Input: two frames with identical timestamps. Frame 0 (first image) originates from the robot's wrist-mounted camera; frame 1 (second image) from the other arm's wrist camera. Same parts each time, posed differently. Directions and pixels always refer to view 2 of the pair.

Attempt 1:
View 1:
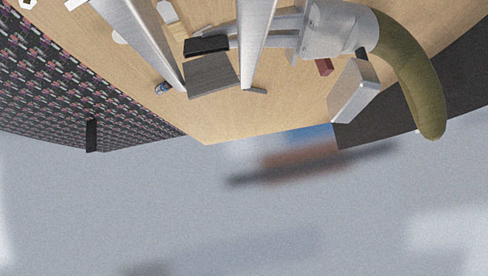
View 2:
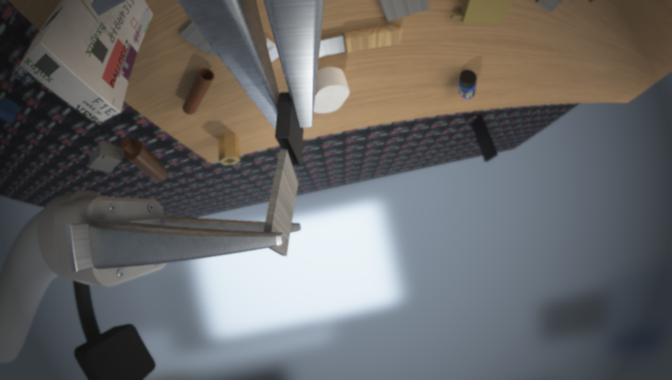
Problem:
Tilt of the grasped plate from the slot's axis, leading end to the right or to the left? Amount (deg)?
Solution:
8° right
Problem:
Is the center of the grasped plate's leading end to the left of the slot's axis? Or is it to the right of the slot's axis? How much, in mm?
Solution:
0.4 mm right
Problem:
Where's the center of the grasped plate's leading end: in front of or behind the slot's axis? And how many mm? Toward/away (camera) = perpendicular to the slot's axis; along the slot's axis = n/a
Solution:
2.6 mm behind
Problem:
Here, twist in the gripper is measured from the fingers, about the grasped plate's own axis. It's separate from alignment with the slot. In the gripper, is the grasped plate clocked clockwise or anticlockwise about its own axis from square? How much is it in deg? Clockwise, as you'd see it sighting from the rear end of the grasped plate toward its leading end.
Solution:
2° anticlockwise
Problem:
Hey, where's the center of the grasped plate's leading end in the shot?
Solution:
[290, 167]
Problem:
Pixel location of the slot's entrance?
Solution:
[290, 153]
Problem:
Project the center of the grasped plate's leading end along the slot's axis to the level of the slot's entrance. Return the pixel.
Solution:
[291, 155]
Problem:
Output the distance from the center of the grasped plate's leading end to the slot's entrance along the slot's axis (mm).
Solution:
6.8

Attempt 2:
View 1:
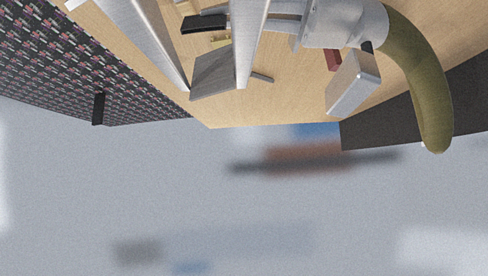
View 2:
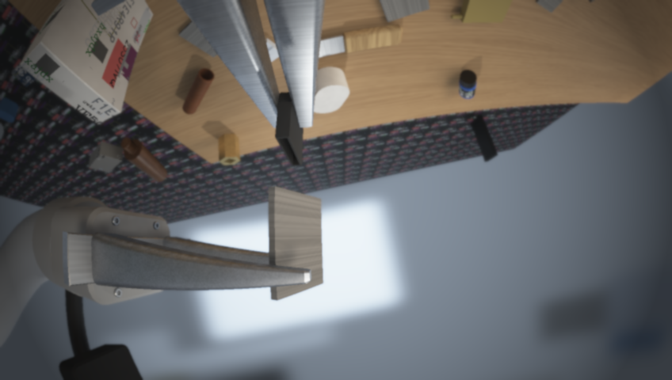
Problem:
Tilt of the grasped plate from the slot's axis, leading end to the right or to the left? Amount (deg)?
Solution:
2° left
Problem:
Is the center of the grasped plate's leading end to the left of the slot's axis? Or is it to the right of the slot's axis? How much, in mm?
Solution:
4.5 mm right
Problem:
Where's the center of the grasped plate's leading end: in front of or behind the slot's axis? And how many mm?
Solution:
12.1 mm in front
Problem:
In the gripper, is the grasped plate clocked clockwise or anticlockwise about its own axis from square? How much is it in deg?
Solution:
24° anticlockwise
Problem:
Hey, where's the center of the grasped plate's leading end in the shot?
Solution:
[298, 193]
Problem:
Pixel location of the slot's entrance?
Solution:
[290, 153]
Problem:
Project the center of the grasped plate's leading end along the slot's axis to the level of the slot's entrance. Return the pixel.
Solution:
[300, 144]
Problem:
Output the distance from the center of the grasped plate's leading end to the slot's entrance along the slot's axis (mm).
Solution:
22.6

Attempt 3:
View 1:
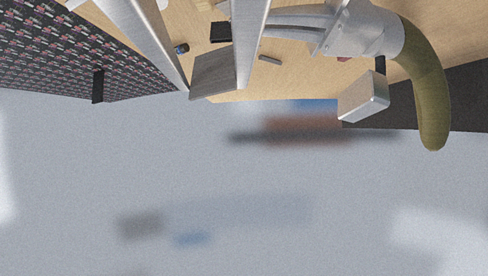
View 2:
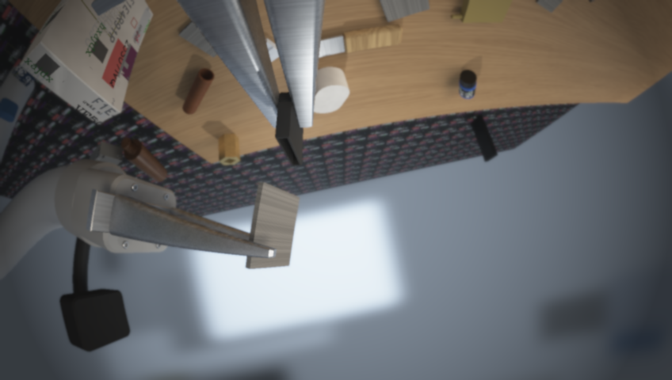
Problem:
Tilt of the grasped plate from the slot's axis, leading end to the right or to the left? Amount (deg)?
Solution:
8° right
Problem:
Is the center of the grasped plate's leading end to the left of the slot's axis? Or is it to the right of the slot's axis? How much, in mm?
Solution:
3.7 mm left
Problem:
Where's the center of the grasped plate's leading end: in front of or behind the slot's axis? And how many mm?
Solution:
15.0 mm behind
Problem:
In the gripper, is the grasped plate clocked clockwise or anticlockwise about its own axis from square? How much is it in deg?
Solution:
20° anticlockwise
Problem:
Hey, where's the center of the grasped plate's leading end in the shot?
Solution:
[281, 190]
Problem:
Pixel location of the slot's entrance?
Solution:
[290, 153]
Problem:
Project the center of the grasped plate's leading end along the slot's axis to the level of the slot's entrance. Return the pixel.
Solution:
[282, 162]
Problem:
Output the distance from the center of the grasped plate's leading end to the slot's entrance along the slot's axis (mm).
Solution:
15.9

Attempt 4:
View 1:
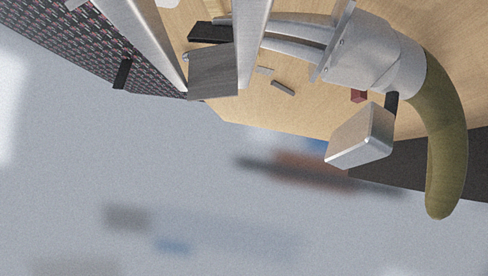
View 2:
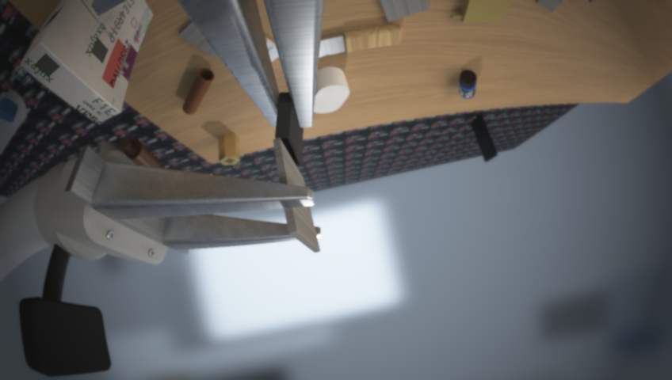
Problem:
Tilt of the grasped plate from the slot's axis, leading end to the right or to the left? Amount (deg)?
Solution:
11° left
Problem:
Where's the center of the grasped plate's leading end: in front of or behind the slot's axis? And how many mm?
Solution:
3.4 mm in front
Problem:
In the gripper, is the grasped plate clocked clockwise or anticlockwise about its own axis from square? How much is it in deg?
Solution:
9° anticlockwise
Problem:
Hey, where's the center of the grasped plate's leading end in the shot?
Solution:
[289, 160]
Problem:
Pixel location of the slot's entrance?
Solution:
[290, 153]
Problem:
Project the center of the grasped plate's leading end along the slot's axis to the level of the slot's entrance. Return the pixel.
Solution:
[290, 151]
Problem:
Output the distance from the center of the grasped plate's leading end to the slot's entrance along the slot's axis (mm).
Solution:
5.0
